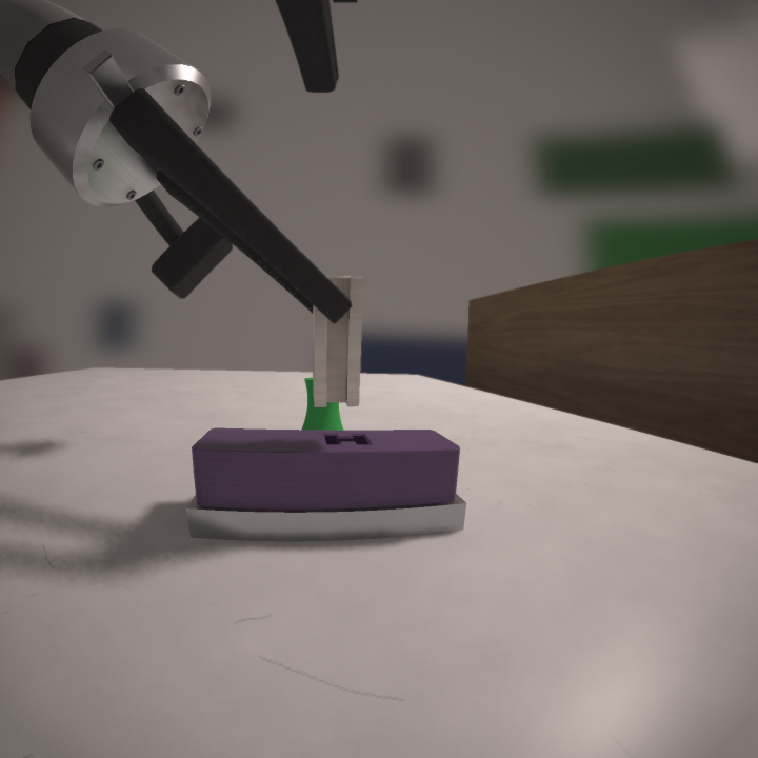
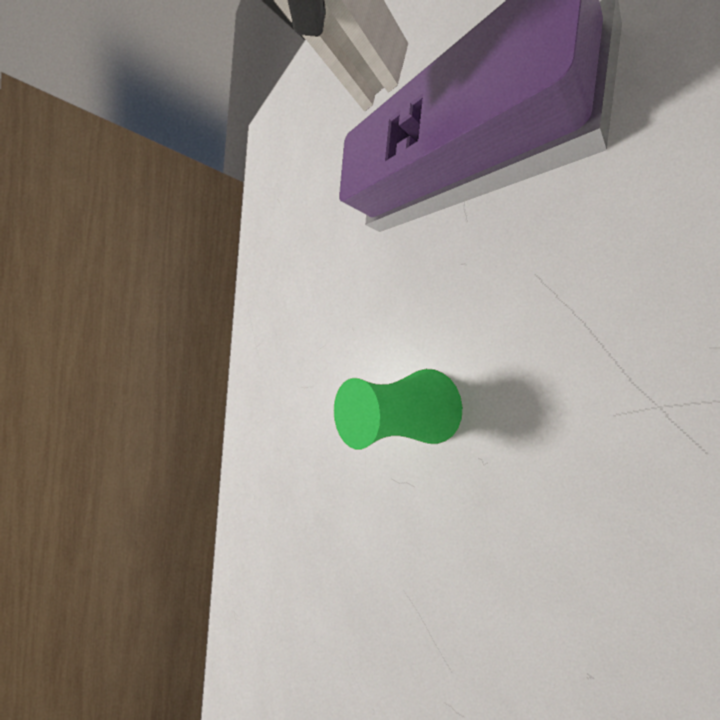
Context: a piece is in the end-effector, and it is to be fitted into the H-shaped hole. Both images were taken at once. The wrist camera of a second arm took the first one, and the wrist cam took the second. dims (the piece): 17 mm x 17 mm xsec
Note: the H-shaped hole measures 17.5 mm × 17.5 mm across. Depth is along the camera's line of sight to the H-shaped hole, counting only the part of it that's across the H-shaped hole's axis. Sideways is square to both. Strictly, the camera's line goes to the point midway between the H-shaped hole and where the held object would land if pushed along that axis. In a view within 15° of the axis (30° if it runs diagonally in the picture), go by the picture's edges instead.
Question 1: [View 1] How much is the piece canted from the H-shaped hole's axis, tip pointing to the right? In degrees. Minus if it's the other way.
1

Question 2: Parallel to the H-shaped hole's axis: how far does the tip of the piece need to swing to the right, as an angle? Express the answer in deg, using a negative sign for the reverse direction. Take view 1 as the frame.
-1

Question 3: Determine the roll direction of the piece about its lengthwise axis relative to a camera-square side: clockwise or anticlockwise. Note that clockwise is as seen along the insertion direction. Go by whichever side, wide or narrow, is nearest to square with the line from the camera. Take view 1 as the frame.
Anticlockwise

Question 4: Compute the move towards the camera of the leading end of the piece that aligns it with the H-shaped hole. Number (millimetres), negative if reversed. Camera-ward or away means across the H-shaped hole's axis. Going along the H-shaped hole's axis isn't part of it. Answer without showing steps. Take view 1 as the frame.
-5.6

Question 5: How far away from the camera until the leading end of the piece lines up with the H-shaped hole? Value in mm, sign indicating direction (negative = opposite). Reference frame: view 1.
5.6

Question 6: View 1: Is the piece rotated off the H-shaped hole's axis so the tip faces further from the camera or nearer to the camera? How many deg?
12° further

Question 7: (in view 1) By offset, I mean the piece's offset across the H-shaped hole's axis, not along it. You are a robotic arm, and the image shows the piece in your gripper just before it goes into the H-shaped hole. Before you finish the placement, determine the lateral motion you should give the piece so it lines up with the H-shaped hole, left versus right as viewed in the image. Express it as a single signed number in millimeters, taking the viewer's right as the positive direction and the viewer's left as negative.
+5.1 mm
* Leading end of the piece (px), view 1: [334, 399]
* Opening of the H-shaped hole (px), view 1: [346, 438]
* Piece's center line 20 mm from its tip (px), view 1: [335, 350]
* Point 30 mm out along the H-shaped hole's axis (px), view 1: [348, 367]
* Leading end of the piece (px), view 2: [386, 80]
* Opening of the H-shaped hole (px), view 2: [403, 129]
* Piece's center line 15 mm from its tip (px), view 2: [358, 39]
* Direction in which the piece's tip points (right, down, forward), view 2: [0.69, 0.24, 0.68]
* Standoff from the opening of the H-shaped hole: 17.3 mm
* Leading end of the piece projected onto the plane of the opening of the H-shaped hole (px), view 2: [414, 109]
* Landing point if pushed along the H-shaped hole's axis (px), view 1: [334, 441]
